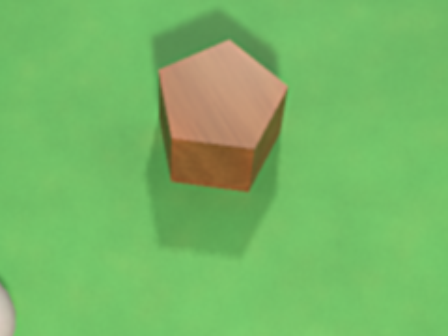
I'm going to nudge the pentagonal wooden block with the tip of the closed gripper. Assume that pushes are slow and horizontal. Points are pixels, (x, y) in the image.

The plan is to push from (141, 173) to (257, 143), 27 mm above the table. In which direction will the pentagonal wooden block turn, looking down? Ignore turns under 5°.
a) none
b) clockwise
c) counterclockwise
c
